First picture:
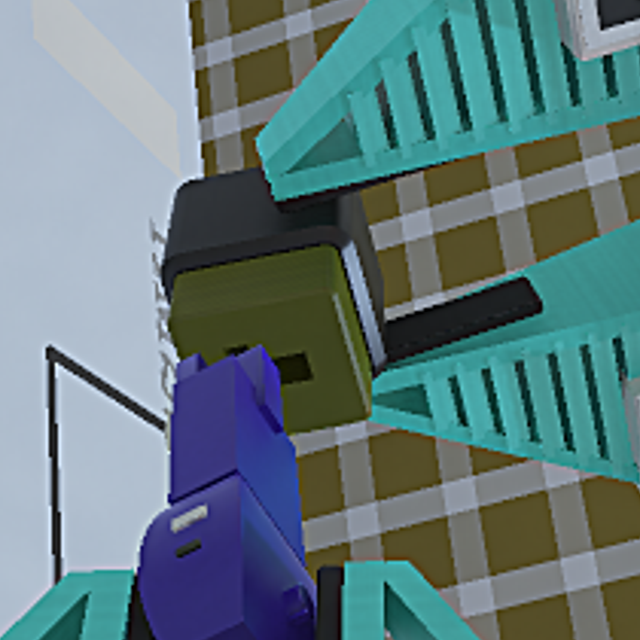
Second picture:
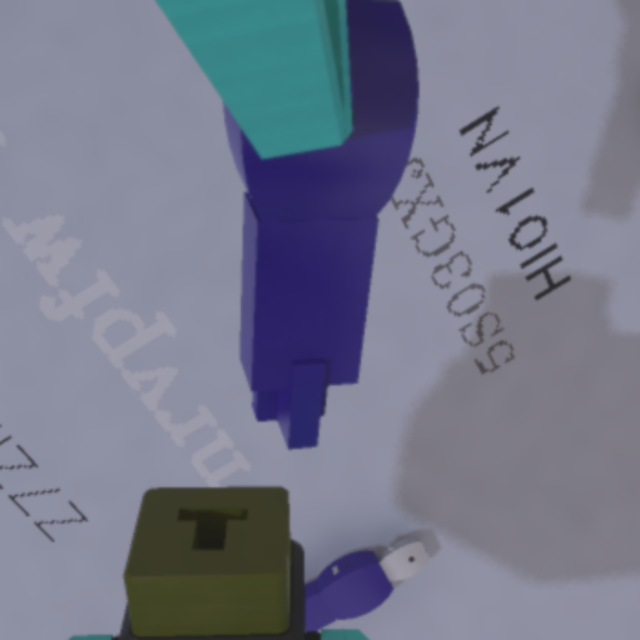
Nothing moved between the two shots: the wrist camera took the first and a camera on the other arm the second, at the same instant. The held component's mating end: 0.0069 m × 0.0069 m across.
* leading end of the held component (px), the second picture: [294, 427]
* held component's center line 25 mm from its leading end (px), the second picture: [313, 174]

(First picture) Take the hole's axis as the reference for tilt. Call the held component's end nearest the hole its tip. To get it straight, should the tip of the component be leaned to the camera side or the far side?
Lean it 7° to the camera side.

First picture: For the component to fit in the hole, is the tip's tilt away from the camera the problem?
Yes
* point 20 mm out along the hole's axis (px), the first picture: [260, 518]
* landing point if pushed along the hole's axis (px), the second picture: [296, 524]
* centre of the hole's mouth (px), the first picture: [271, 373]
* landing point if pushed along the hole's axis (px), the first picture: [242, 296]

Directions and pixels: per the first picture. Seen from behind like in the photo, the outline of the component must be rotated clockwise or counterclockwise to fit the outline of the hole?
clockwise

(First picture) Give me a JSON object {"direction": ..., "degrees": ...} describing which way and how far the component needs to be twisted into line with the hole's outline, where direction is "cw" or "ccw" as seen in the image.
{"direction": "cw", "degrees": 14}
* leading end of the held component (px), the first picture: [233, 374]

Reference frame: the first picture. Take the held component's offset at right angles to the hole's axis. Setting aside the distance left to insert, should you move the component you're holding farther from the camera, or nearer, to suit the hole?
Farther

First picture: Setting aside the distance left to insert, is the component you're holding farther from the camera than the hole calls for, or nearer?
Nearer

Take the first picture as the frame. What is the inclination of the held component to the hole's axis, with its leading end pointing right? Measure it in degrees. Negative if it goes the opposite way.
-4
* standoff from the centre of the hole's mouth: 12 mm
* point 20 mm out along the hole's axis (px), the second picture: [194, 351]
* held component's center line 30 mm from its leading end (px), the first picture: [240, 604]
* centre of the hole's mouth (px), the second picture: [211, 528]
